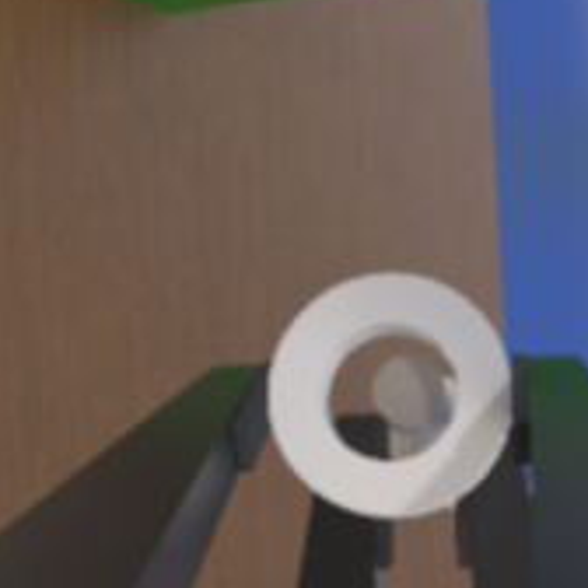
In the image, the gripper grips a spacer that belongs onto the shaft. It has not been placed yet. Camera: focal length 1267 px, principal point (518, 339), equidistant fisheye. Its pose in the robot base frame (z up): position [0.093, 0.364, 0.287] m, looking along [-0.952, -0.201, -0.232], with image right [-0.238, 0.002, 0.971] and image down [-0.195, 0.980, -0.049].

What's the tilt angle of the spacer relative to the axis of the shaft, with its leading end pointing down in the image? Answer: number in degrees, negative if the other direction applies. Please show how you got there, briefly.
Leading end at (394, 400)
10 mm back along its center line: (383, 385)
If it were straight, that would be at (383, 385)
The difference has a component of 0.4 px up in the image
At about 9.31 px/mm, that's 0.4 / 9.31 = 0.0 mm
Its tail end leans asin(0.0 / 10) = 0° that way
=> 0
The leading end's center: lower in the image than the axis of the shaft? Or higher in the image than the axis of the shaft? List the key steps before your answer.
Leading end at (394, 400), shaft at (408, 390)
Gap along the axis ≈ 0.9 mm
Pushed straight on, it lands at (394, 401)
Its miss has a component of 10.7 px down in the image
Scale that way ≈ 8.63 px/mm
Offset = 10.7 / 8.63 = 1.2 mm
=> lower
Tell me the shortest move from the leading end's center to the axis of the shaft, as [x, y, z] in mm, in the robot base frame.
[-0.4, -1.2, 1.6]
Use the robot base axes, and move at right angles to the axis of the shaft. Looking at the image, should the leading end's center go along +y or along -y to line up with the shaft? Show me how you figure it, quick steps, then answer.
Move right ≈ 1.6 mm, along [-0.23, 0.00, 0.97]
Move down in the image ≈ -1.2 mm, along [0.00, 1.00, 0.00]
y: 1.6 × 0.0 + -1.2 × 1.0 = -1.2 mm
=> -y
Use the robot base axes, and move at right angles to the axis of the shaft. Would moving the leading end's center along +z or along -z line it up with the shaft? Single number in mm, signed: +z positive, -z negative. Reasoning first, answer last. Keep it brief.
Move right ≈ 1.6 mm, along [-0.23, 0.00, 0.97]
Move down in the image ≈ -1.2 mm, along [0.00, 1.00, 0.00]
z: 1.6 × 0.97 + -1.2 × 0.0 = 1.6 mm
=> +1.6
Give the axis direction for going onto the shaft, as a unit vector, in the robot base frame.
[-0.97, 0.00, -0.23]
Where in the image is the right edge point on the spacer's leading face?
(511, 400)
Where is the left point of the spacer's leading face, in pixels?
(278, 399)
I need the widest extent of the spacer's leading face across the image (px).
234
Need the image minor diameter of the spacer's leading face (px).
229
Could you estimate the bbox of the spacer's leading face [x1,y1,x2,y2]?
[279, 286, 511, 516]
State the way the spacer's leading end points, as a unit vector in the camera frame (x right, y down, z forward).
[0.01, 0.21, 0.98]
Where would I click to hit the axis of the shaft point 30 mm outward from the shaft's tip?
(377, 337)
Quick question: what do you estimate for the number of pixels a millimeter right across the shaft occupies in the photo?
8.7
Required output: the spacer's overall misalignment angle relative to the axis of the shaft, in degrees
0
